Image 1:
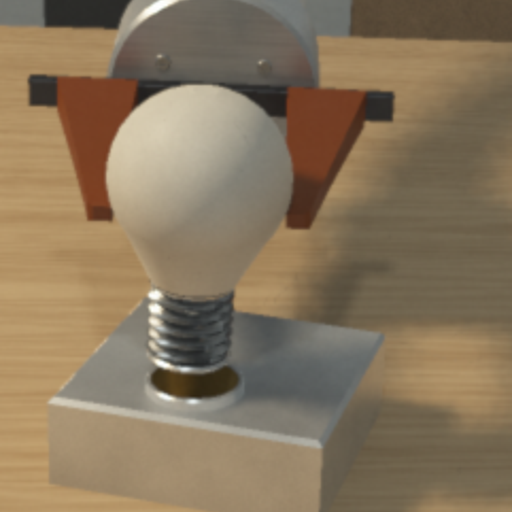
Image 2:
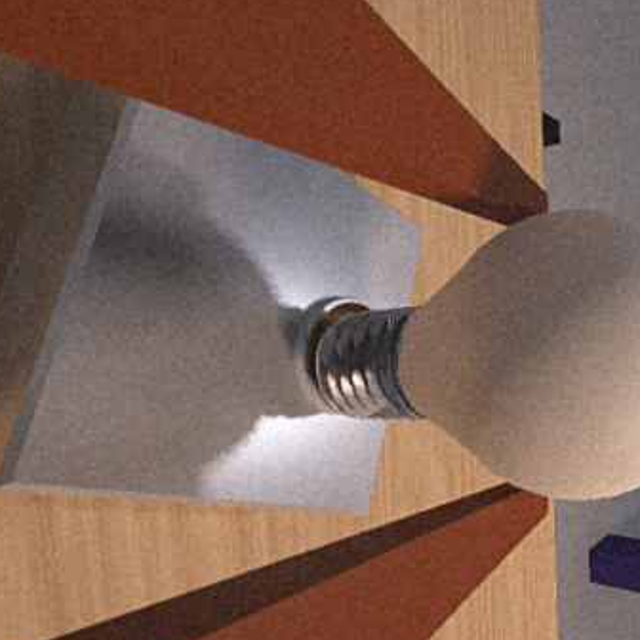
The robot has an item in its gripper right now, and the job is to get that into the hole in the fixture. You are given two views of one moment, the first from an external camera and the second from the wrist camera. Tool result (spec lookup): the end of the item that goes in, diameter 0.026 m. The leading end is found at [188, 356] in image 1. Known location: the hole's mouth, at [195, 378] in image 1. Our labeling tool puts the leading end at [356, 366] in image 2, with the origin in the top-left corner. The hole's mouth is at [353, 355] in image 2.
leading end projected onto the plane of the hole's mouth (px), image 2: [340, 365]
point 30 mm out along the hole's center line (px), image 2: [448, 356]
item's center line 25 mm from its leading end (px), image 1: [193, 281]
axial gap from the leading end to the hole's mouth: 5.4 mm

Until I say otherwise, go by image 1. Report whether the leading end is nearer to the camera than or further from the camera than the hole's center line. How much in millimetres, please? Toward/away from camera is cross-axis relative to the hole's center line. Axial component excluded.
4.3 mm further

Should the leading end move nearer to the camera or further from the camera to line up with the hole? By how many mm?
4.3 mm nearer

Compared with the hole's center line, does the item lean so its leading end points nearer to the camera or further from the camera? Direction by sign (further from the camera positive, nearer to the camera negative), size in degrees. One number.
+0.9

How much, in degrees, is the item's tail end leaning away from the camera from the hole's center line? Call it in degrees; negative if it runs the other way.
-0.9
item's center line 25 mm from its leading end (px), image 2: [438, 361]
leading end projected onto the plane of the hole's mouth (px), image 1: [187, 372]

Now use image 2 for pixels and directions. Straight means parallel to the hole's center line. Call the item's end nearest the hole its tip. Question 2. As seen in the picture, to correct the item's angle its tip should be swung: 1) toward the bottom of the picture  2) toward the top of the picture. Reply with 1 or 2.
2
